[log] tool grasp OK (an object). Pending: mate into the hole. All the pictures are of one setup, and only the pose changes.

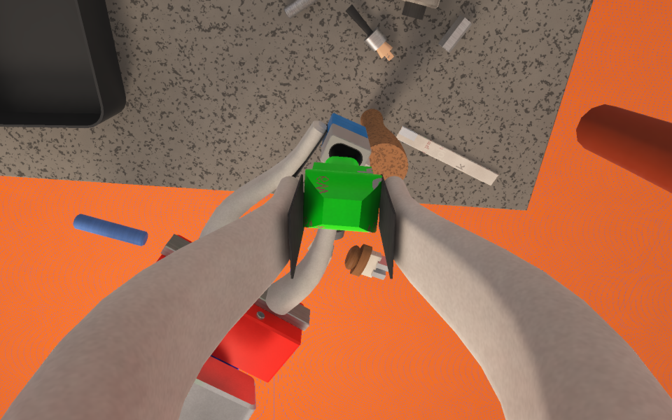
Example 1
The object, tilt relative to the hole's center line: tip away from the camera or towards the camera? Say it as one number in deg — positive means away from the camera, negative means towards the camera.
5

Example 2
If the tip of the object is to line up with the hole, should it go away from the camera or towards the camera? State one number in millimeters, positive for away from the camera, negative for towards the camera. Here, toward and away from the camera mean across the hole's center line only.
0.9

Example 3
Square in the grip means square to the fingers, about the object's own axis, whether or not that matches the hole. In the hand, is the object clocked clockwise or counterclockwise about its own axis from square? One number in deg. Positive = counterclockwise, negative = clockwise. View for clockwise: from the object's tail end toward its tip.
-5

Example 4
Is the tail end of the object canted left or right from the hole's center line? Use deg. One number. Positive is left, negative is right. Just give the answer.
0
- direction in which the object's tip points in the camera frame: [0.01, -0.35, 0.94]

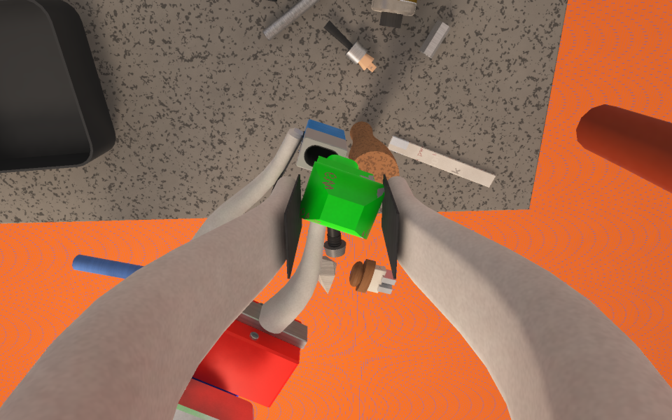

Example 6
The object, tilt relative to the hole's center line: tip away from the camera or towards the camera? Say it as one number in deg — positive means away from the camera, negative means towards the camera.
2

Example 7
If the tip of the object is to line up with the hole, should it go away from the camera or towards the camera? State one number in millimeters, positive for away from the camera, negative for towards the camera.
-1.1

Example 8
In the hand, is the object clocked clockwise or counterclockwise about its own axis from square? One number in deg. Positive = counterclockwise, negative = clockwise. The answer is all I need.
-19

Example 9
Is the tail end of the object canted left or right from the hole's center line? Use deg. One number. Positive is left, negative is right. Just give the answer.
2
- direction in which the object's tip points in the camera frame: [0.01, -0.35, 0.94]

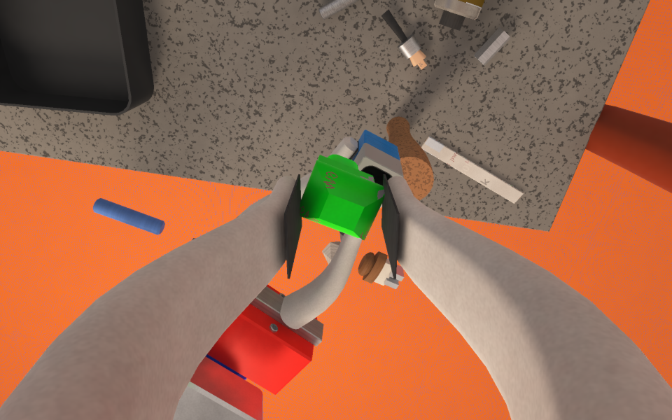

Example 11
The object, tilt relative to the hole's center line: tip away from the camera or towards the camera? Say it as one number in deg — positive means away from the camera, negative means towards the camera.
6

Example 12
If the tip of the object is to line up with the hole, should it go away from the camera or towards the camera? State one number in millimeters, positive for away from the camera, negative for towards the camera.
7.2

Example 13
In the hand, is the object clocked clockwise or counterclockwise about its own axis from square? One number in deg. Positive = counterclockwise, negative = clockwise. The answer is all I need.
-22

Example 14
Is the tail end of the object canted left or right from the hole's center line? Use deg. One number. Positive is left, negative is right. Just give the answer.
-3
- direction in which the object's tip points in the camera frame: [0.01, -0.35, 0.94]

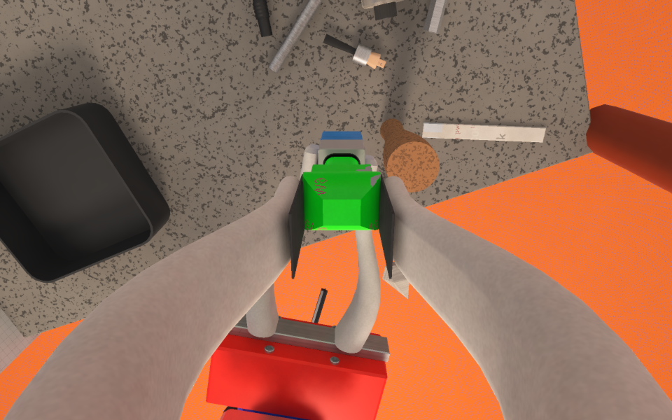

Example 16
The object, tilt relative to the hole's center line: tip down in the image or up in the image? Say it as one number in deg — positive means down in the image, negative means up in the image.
0

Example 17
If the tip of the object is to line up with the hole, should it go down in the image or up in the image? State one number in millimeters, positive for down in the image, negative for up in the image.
0.0

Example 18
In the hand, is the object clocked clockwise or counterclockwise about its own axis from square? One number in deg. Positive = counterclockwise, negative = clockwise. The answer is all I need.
0

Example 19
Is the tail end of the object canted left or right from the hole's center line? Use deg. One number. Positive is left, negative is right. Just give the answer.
0
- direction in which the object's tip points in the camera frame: [0.01, -0.35, 0.94]

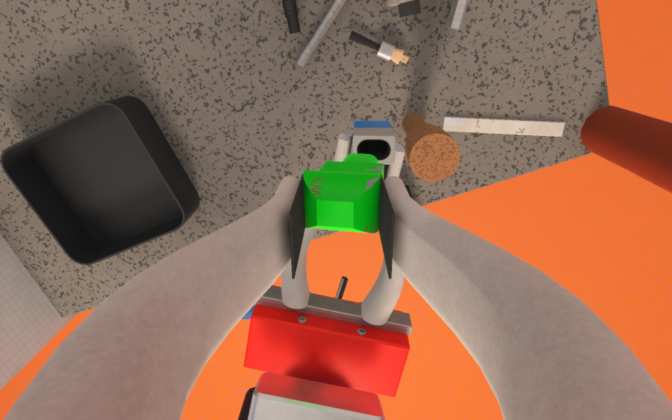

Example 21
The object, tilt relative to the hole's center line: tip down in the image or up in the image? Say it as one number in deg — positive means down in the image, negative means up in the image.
-2

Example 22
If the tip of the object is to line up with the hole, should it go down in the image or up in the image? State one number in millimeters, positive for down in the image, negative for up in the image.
0.1

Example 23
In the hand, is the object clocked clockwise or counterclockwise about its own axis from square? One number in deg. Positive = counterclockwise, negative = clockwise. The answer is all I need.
0

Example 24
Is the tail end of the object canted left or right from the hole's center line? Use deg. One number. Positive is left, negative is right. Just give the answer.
8
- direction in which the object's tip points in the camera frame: [0.20, -0.38, 0.90]

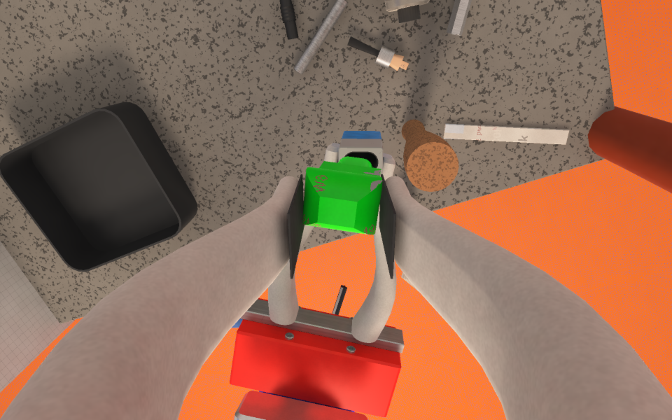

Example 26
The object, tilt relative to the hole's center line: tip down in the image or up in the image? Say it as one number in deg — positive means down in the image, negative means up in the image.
0

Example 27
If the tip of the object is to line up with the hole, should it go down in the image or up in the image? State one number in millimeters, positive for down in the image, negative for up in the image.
1.5

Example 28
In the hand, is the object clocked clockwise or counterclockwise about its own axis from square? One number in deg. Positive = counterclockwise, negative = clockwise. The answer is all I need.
-6

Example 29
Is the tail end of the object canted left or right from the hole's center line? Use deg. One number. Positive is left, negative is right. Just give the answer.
4
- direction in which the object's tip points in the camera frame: [0.14, -0.34, 0.93]

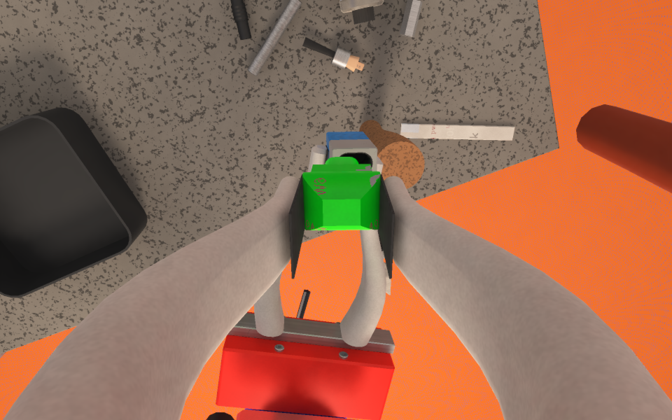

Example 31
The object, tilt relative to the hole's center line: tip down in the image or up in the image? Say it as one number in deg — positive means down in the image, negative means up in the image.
0

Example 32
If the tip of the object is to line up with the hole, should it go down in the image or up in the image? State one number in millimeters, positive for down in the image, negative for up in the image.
1.1

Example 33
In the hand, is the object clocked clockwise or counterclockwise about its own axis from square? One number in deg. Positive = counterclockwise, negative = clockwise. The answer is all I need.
1

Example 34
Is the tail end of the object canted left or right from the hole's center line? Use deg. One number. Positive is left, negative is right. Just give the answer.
5
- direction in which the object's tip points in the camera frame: [0.01, -0.35, 0.94]

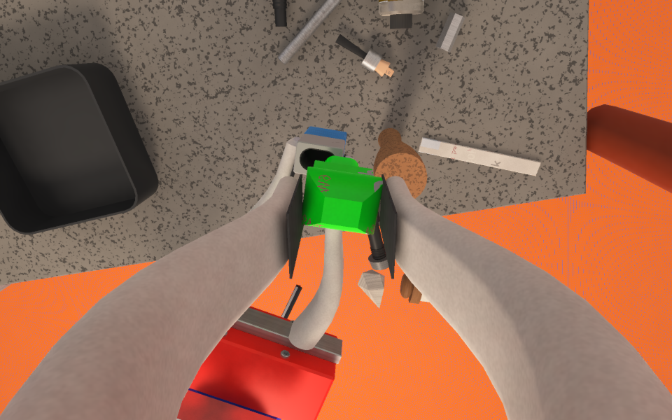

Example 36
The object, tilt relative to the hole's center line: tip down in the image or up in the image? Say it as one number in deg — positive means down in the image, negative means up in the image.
-1

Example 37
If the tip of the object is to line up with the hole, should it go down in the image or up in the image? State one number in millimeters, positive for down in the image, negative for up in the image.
-1.4

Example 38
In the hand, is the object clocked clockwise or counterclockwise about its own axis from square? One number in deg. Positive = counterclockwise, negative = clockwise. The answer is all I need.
-9

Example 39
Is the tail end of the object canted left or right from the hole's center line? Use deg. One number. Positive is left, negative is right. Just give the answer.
-3
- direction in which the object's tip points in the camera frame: [0.01, -0.35, 0.94]
